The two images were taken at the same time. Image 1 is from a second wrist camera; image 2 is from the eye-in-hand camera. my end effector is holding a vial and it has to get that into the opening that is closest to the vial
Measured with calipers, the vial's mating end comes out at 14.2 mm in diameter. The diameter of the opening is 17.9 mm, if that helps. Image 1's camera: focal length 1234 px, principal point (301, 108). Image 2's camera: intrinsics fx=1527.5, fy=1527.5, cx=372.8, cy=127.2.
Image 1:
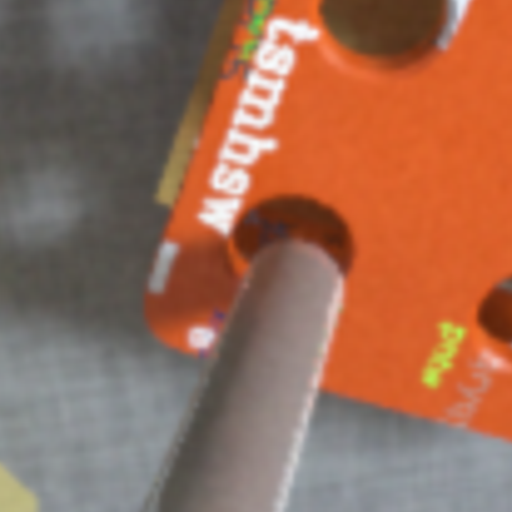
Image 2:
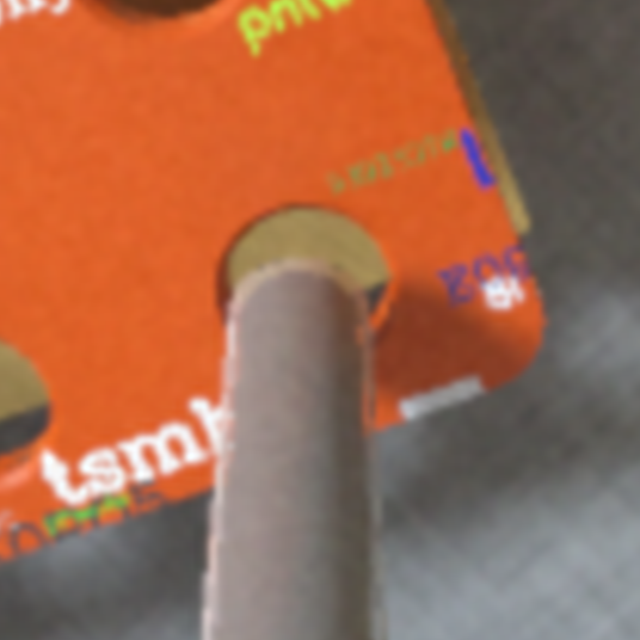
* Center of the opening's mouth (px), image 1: (288, 251)
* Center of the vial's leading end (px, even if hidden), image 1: (295, 281)
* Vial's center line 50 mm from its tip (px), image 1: (216, 503)
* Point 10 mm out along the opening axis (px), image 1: (287, 289)
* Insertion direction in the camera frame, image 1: [0.00, -0.44, 0.90]
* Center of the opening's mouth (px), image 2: (307, 290)
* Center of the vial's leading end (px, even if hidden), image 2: (300, 310)
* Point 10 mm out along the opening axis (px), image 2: (303, 330)
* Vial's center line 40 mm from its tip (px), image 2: (295, 602)
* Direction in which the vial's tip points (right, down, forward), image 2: [-0.03, -0.47, 0.88]
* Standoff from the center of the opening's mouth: 7.4 mm
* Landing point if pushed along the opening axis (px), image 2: (303, 281)
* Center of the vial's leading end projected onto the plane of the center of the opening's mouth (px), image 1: (295, 253)
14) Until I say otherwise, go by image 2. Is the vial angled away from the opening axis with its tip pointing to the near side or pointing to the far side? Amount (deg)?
Near side, 10.8°
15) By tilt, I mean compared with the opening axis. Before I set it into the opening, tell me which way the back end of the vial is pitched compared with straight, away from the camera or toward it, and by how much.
Away from the camera by 10.8°
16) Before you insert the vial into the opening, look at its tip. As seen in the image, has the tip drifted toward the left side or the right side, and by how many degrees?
The left side, 3.2 degrees
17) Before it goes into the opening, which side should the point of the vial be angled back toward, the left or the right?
It should be angled back toward the right.
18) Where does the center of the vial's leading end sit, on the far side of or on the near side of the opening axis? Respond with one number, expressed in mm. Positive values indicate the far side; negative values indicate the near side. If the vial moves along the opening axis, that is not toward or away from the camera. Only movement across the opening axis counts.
-1.0
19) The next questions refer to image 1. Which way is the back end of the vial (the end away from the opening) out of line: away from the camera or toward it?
Toward it
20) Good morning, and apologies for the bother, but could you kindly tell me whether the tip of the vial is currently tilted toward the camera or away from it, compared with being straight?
Away
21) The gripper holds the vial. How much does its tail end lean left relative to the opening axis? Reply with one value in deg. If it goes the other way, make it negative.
9.7
